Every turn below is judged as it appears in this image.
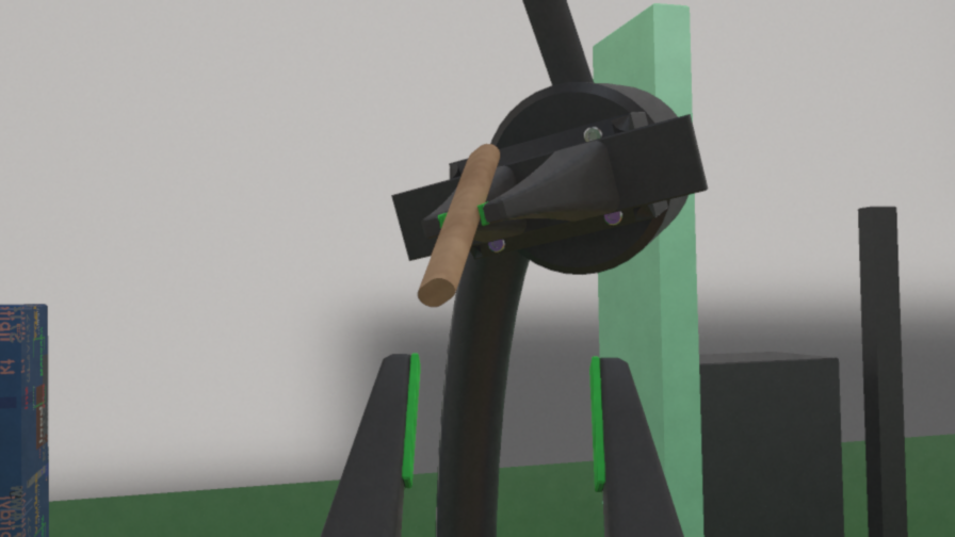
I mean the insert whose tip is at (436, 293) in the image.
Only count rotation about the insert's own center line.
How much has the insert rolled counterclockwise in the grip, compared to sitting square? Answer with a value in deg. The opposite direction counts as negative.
23
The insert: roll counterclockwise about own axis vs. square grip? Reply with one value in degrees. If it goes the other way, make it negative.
23
